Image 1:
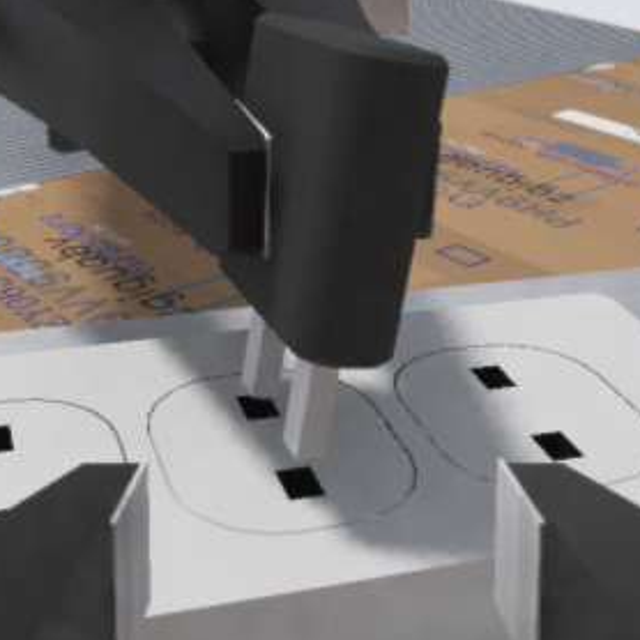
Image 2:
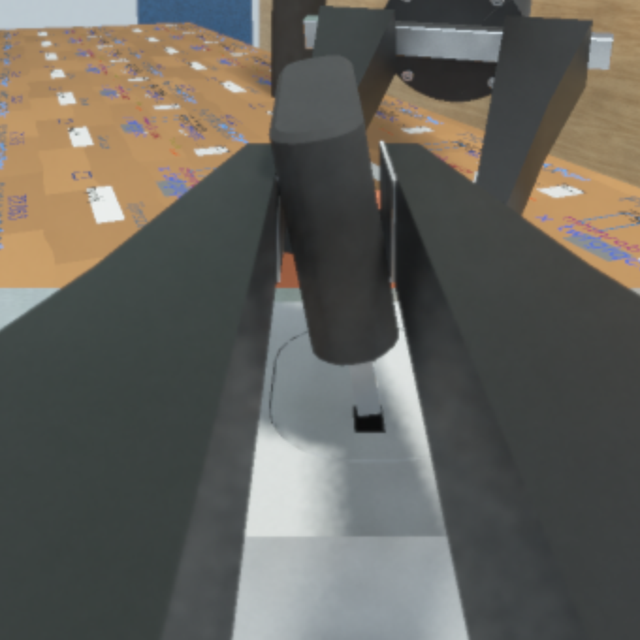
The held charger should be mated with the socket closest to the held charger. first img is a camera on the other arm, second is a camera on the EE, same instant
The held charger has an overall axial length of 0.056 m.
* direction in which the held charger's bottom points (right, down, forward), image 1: [-0.16, 0.95, 0.28]
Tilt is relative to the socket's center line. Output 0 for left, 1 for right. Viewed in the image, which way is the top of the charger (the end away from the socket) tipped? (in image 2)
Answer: 0
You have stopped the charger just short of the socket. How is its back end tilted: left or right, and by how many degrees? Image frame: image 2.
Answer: Left, 9.4°
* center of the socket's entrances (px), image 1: (277, 442)
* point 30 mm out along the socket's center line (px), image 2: (366, 233)
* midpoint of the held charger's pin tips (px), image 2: (364, 363)
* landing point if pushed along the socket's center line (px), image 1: (278, 443)
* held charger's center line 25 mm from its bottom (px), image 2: (343, 247)
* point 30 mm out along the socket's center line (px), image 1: (283, 254)
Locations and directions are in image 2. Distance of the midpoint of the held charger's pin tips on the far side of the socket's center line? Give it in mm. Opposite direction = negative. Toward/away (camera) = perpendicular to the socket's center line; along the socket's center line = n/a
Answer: 0.1
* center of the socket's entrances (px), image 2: (364, 382)
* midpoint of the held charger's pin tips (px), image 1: (279, 420)
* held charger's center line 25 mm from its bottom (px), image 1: (307, 256)
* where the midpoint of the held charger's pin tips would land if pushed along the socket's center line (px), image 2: (364, 382)
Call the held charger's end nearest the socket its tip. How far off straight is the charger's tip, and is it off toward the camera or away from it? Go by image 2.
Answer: 7.0°, away from the camera
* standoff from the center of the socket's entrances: 3.8 mm
